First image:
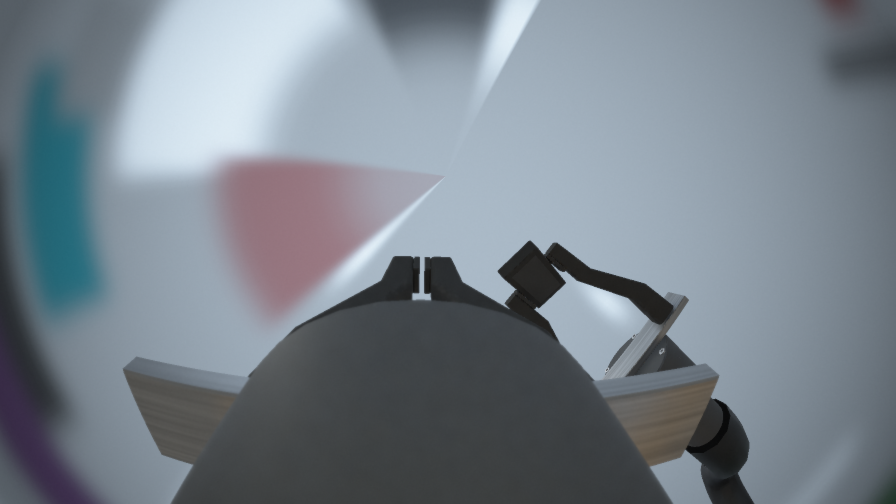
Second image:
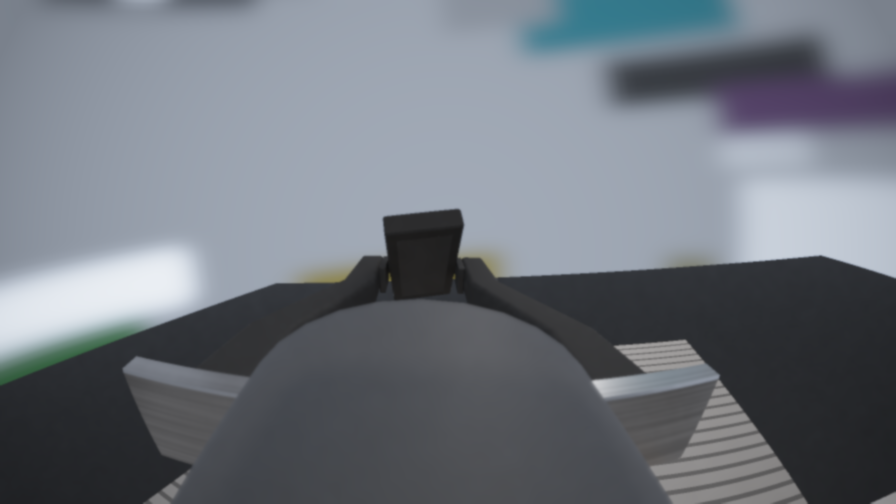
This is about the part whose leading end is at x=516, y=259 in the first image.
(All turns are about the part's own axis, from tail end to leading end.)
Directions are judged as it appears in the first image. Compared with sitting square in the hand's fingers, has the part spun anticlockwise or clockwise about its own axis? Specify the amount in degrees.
Clockwise, 9°
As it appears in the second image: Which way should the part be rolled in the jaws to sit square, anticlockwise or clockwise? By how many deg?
Clockwise, 9°
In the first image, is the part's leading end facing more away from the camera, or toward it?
Toward
